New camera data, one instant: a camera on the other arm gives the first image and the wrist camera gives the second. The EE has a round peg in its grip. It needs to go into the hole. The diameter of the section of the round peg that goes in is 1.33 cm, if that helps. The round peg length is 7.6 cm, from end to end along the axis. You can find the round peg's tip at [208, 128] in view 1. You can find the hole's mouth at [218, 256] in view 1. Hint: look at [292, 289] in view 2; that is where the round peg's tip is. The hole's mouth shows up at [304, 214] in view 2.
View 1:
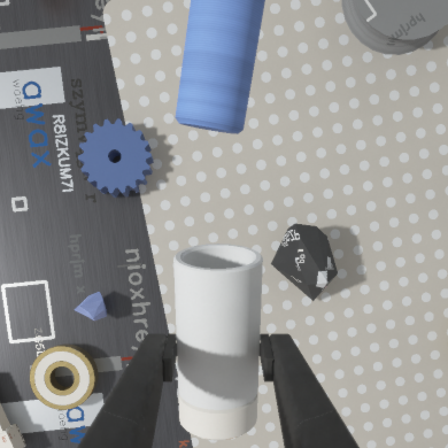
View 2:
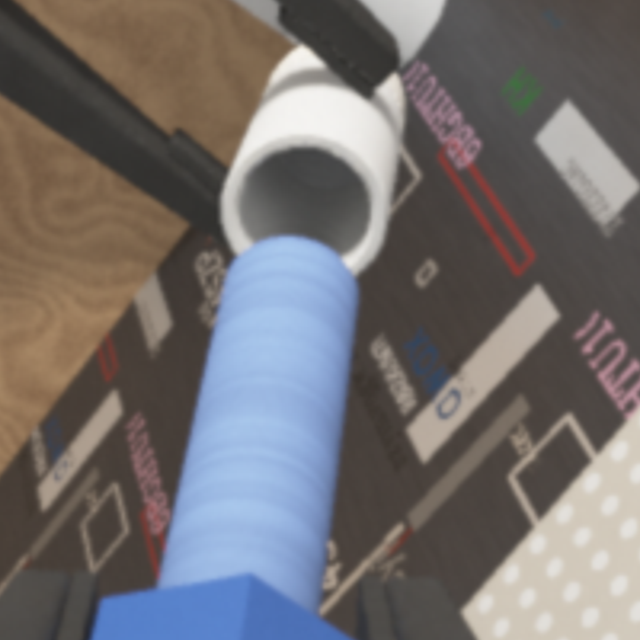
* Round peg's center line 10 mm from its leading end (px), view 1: [217, 72]
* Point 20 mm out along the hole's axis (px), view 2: [284, 280]
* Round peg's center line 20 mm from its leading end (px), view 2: [270, 417]
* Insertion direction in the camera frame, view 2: [0.14, -0.55, 0.83]
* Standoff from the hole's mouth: 25.4 mm
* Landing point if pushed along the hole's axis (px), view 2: [316, 203]
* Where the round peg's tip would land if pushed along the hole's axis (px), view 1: [209, 255]

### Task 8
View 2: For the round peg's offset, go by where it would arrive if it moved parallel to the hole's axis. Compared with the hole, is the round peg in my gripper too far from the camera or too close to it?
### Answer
It's too close to the camera.

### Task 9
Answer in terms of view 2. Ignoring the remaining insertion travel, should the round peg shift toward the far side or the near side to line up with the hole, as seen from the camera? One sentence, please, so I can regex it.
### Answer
It should shift toward the far side.

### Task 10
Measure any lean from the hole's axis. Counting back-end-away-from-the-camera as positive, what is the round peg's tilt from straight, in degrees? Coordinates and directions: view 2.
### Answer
12 degrees

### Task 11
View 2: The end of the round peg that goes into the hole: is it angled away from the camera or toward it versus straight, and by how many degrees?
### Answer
Toward the camera, 12°

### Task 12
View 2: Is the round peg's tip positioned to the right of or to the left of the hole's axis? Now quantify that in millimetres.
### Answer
1.0 mm right

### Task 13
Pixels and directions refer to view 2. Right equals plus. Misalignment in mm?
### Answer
1.0 mm

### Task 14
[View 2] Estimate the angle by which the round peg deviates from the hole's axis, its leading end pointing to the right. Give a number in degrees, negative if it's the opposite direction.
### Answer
-4

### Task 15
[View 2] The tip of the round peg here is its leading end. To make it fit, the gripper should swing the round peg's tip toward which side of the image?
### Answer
Right

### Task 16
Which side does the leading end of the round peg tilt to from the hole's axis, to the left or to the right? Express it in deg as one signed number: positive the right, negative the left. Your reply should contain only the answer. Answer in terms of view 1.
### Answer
-9

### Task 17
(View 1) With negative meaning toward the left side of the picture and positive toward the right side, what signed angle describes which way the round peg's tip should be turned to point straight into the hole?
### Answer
+9°

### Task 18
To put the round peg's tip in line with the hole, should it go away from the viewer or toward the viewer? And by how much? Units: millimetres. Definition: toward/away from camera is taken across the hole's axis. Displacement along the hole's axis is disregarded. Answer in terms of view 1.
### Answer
0.2 mm toward

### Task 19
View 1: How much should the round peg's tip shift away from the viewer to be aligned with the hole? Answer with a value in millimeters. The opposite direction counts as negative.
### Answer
-0.2

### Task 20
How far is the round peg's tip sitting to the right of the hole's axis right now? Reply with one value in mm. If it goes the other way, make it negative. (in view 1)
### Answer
-1.8

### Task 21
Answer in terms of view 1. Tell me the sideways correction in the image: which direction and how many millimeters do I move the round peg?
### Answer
Right, 1.8 mm
